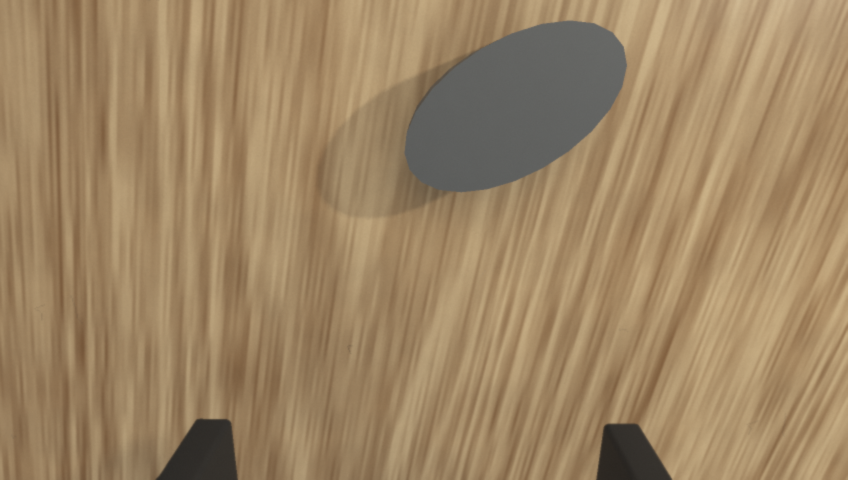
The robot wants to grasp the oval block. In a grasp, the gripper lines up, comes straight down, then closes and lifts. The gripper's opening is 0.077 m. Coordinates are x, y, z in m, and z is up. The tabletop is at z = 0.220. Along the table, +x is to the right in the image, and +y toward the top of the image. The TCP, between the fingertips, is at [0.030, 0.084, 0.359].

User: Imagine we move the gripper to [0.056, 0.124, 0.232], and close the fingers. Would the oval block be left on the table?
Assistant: Yes
